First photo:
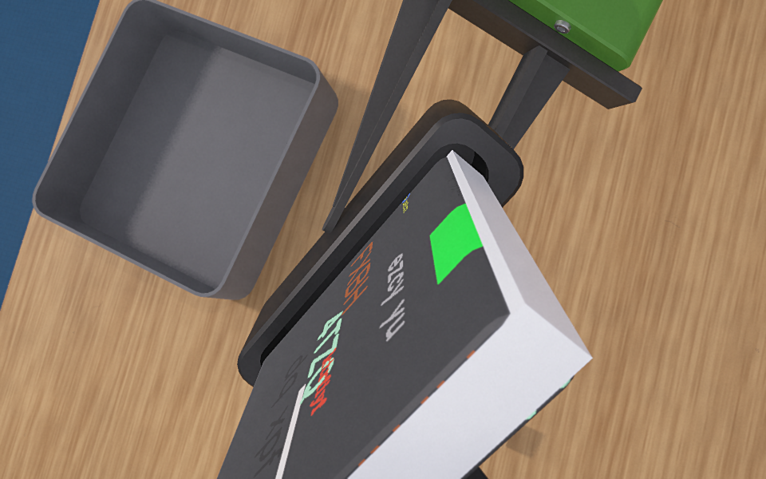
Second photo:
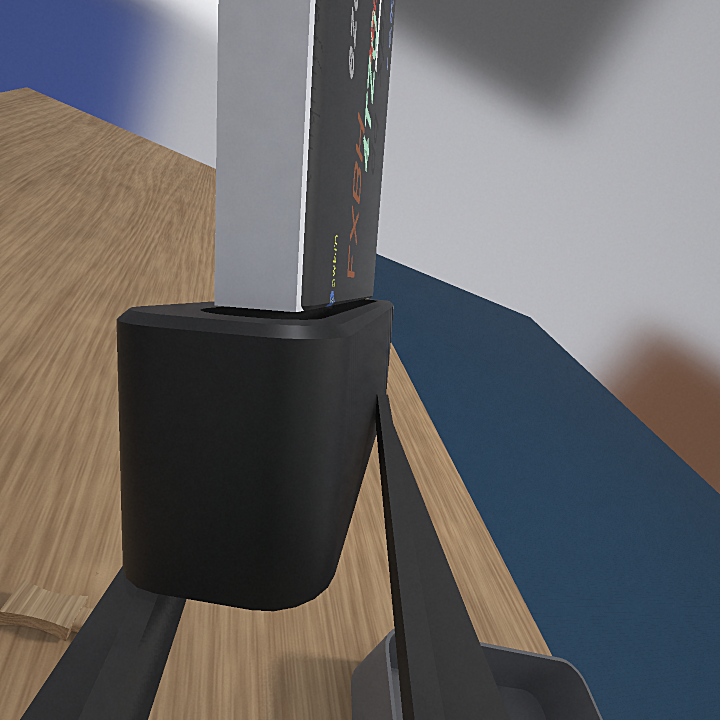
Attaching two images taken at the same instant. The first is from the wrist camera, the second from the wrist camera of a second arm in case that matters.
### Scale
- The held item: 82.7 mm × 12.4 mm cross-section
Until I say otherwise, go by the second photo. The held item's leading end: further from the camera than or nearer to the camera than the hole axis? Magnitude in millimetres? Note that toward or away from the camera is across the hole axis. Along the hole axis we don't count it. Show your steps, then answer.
The second photo: leading end at [326, 299], hole at [324, 303]
The first photo: leading end at [363, 280], hole at [367, 275]
Let g be the gap along the axis, d the offset away from the second photo's camera, and s the offset to the right in the second photo
s ≈ 0.4 mm
In the second photo it looks 0.8 mm out along the axis: 1.0 g + 0.05 d = 0.8
In the first photo it looks 1.4 mm out along the axis: 0.39 g + 0.86 d - 0.32 s = 1.4
Solving: g = 0.7 mm, d = 1.4 mm
Answer: further, 1.4 mm

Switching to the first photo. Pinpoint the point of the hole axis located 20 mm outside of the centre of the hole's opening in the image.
[363, 308]

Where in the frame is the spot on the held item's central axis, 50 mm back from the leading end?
[350, 386]

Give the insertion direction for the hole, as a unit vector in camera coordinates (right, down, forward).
[0.02, -0.33, 0.94]

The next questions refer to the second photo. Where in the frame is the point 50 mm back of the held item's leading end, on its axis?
[341, 42]

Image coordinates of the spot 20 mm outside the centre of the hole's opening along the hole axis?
[330, 205]

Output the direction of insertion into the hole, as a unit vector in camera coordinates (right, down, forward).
[-0.07, 0.98, 0.18]

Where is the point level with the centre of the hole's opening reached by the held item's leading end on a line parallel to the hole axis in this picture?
[326, 303]

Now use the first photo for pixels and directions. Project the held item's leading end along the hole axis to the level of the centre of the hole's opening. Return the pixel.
[363, 278]

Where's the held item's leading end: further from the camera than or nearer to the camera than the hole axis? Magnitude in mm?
further, 1.2 mm
